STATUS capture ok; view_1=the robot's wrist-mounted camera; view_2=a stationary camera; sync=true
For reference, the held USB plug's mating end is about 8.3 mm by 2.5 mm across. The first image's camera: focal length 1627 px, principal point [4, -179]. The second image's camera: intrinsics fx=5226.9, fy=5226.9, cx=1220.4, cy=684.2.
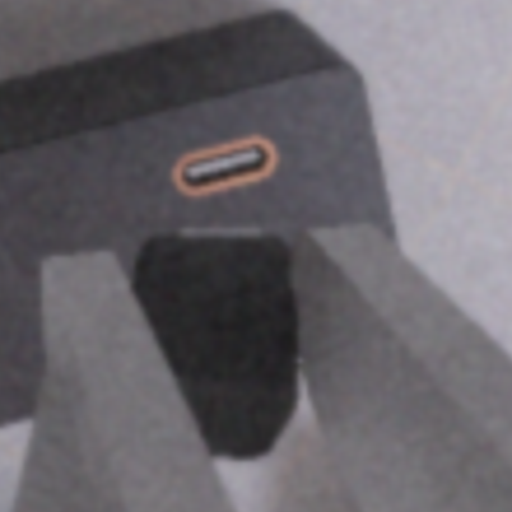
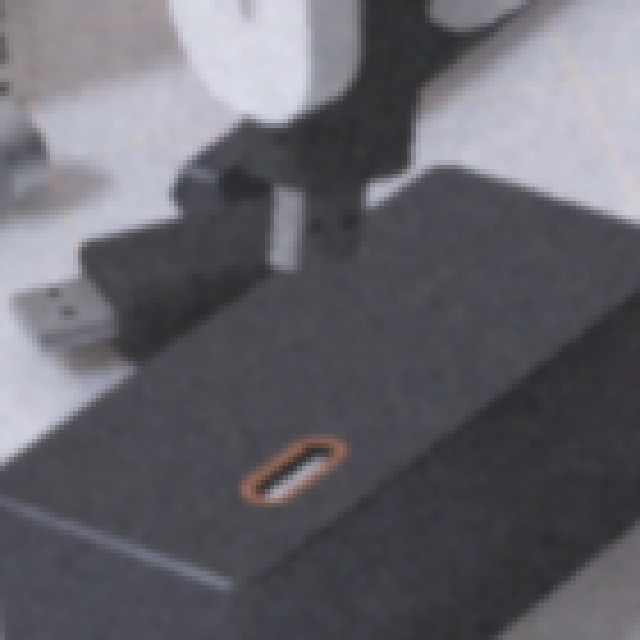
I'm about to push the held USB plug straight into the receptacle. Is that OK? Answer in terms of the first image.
Not yet. Swing the held USB plug's rear end 15° right and 3° up in the image, pivoting on its leading end. Twist it 9° counterclockwise, as seen from its rear end. Shift the held USB plug 4 mm right and 1 mm up in the image. Then guide it straight in.
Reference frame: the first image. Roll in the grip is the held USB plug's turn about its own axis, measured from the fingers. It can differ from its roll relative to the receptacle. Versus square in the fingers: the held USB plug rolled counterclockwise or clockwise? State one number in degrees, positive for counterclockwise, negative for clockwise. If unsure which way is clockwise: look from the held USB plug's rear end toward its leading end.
0
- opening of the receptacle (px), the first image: [225, 166]
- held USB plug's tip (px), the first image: [220, 239]
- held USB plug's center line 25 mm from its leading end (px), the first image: [206, 392]
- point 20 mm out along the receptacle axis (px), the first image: [281, 248]
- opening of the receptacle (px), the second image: [294, 470]
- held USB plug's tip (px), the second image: [315, 261]
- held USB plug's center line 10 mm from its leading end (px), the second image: [329, 131]
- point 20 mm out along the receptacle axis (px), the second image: [272, 238]
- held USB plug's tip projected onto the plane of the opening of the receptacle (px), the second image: [332, 446]
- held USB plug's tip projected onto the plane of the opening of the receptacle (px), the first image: [181, 174]
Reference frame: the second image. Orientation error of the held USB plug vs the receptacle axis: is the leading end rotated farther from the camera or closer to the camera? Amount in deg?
closer, 11°
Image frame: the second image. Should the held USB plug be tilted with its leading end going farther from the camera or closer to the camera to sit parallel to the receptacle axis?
farther
